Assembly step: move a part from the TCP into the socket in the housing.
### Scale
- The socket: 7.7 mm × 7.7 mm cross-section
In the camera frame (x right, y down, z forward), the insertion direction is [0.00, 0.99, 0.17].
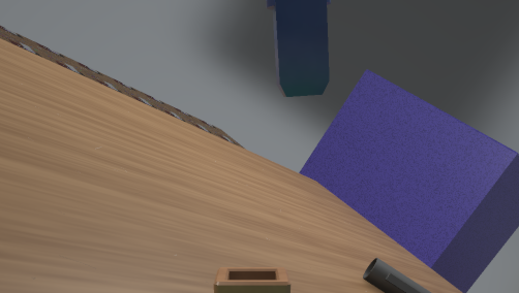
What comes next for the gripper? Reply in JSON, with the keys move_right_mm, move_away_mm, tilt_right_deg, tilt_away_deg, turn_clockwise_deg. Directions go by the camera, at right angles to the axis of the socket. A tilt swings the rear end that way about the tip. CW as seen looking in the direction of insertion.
{"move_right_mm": -7.7, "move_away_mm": -0.4, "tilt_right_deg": 4, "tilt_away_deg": 5, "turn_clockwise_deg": 1}
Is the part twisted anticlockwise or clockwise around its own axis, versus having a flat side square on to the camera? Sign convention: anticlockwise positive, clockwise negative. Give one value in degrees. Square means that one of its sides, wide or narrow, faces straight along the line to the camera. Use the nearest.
6
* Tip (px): x=302, y=95
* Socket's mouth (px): x=252, y=274
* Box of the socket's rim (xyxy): [227, 269, 277, 279]
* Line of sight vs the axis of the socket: 78 degrees
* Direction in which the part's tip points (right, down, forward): [0.07, 0.97, 0.25]
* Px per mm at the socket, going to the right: 6.2
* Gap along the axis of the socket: 27.8 mm
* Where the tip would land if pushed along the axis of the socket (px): x=300, y=274
